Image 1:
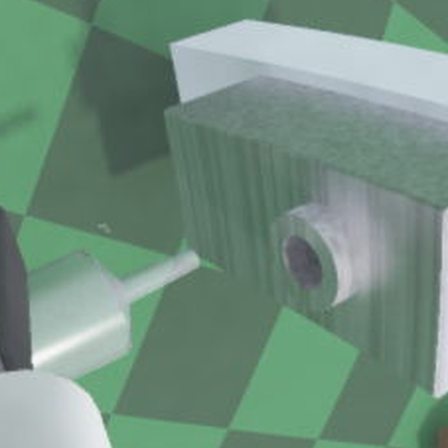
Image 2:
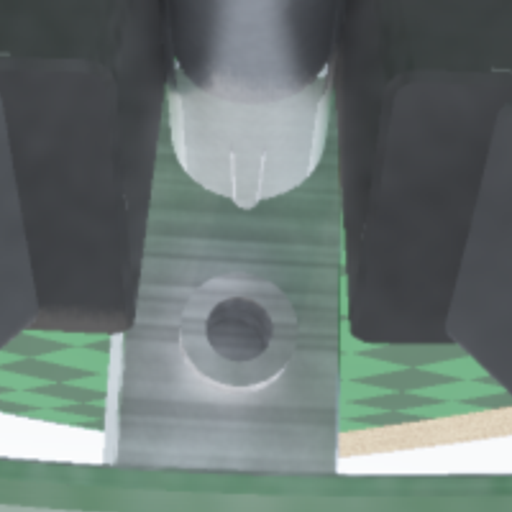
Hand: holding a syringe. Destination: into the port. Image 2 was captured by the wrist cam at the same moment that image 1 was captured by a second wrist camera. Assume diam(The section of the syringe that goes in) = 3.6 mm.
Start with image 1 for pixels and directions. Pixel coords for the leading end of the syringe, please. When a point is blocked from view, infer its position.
(193, 257)
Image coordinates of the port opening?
(302, 263)
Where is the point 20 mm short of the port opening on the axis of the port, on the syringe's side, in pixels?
(176, 327)
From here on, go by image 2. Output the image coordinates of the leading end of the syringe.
(246, 196)
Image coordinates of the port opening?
(239, 328)
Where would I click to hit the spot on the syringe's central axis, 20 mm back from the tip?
(249, 98)
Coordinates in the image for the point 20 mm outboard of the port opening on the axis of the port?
(257, 278)
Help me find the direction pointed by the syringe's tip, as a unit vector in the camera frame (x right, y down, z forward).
[0.01, 0.53, 0.85]
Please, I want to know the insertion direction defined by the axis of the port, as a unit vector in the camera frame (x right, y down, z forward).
[-0.06, 0.45, 0.89]
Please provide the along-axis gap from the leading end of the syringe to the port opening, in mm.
8
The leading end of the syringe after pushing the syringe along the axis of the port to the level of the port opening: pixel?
(240, 222)
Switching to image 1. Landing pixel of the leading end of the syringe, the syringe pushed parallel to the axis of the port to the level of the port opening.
(240, 235)
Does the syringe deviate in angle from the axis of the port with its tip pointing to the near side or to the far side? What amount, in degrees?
7° to the near side
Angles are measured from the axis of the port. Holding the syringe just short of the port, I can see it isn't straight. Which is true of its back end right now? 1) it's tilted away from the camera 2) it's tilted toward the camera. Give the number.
1
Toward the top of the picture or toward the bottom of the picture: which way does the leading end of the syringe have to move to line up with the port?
Down
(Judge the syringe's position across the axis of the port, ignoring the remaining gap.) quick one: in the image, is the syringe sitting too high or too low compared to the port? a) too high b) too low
a
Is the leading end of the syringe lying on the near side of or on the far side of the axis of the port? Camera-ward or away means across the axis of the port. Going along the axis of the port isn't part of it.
Far side
